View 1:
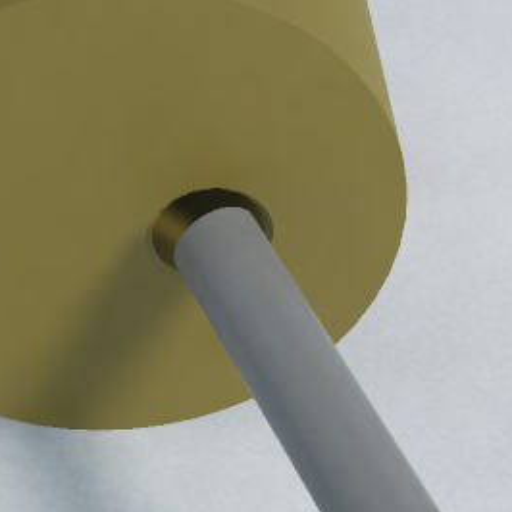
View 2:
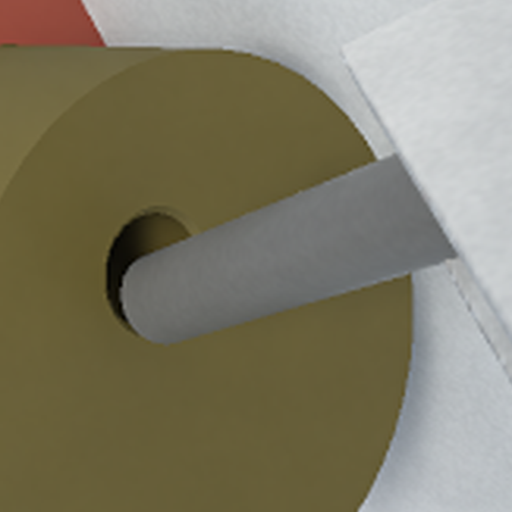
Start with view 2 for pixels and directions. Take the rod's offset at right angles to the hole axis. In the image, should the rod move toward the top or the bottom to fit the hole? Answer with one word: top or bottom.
top

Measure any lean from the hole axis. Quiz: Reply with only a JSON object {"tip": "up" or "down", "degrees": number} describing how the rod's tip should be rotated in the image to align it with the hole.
{"tip": "up", "degrees": 15}

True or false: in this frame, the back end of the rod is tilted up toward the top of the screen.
True

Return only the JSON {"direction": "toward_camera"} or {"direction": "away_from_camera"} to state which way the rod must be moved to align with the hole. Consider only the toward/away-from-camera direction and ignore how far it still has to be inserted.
{"direction": "away_from_camera"}

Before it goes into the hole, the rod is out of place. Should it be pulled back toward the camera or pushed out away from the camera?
Pushed out

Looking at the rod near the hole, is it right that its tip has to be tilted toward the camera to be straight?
Yes

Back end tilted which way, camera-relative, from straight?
Toward the camera.
